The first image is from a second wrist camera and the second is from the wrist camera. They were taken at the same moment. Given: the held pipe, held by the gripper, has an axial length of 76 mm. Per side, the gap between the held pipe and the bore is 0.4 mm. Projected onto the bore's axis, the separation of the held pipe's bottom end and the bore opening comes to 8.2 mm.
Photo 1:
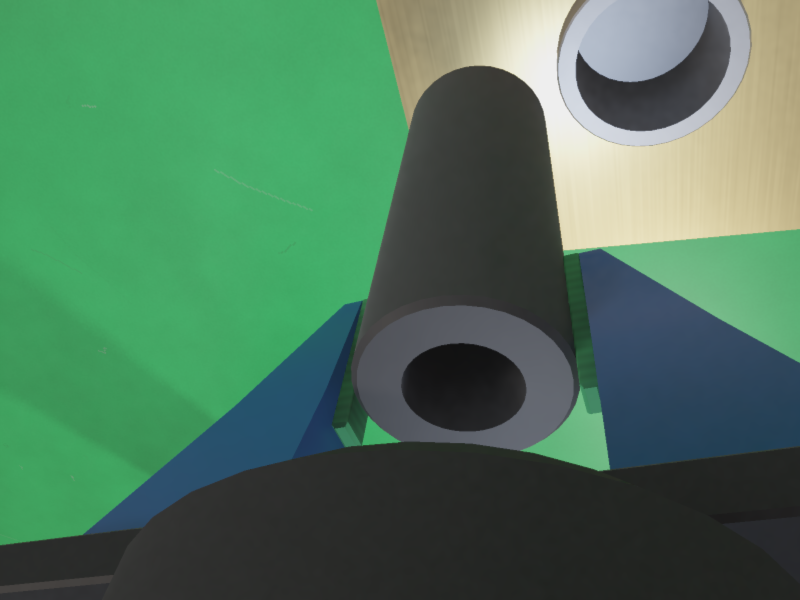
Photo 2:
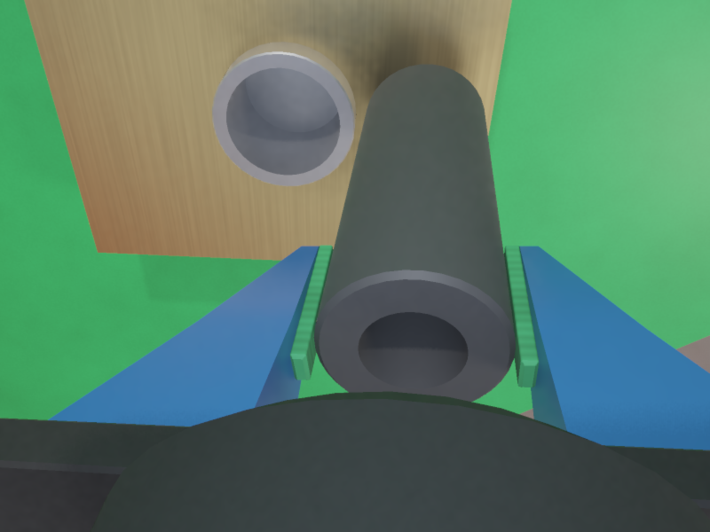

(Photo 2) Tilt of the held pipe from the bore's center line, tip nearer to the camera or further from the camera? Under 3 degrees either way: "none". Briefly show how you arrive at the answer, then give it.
If it were straight, the held pipe would be seen about 24° from end-on
It's seen about 25° from end-on
Its back end leans 25 - 24 = 1° further from the camera, so its tip points nearer to the camera
=> none
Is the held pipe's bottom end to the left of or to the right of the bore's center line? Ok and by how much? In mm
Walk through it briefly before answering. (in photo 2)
Tip at (424, 123), bore at (283, 124)
Gap along the axis ≈ 8.2 mm
Pushed straight in, it lands at (422, 109)
Its miss has a component of 137.4 px to the right
Scale that way ≈ 3.92 px/mm
Offset = 137.4 / 3.92 = 35.1 mm
=> right, 35.1 mm
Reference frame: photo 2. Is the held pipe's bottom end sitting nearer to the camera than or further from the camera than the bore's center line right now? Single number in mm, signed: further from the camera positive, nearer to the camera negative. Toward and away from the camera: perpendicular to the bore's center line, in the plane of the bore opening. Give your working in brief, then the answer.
Photo 2: tip at (424, 123), bore at (283, 124)
Photo 1: tip at (477, 132), bore at (650, 63)
Let g be the gap along the axis, d the offset away from photo 2's camera, and s the offset to the right in photo 2
s ≈ 35.1 mm
In photo 2 it looks -11.5 mm out along the axis: 0.43 g + 0.87 d - 0.23 s = -11.5
In photo 1 it looks 1.4 mm out along the axis: 0.38 g - 0.89 d - 0.25 s = 1.4
Solving: g = 8.1 mm, d = -8.0 mm
=> -8.0
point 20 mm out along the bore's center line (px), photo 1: (661, 105)
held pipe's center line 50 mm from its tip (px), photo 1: (469, 268)
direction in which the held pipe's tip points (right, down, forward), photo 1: [0.11, -0.61, 0.78]
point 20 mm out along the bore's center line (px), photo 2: (271, 160)
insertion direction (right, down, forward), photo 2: [0.04, -0.61, 0.79]
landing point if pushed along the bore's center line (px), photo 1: (481, 115)
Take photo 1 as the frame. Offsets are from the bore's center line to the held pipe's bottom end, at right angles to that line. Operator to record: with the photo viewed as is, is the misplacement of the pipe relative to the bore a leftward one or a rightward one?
Leftward
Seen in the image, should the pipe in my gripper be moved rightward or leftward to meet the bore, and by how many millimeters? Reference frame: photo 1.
Rightward, 34.8 mm
